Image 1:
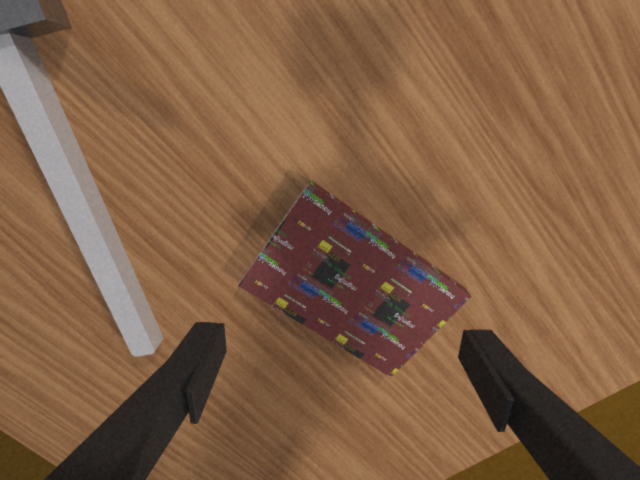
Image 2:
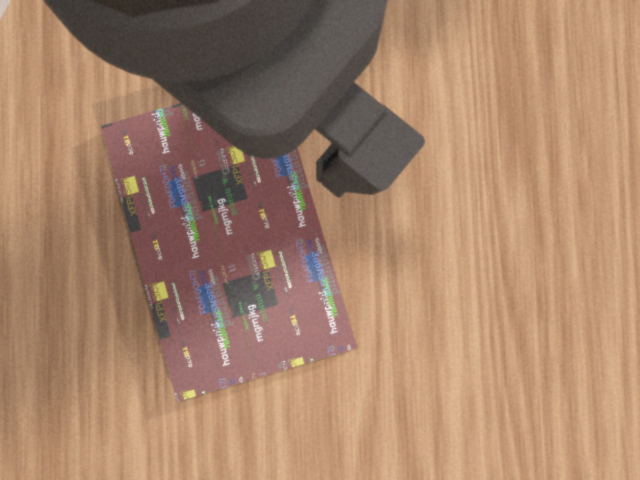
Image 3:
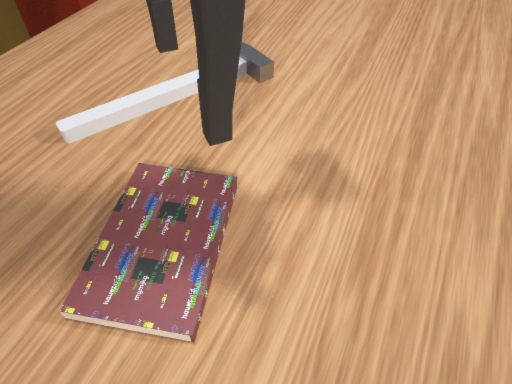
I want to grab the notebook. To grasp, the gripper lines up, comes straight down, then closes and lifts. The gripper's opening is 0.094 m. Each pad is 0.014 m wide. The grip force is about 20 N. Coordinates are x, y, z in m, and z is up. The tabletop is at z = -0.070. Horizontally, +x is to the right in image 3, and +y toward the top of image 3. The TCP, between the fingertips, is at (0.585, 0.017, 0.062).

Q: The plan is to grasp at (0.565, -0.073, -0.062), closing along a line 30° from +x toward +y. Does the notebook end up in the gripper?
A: No.
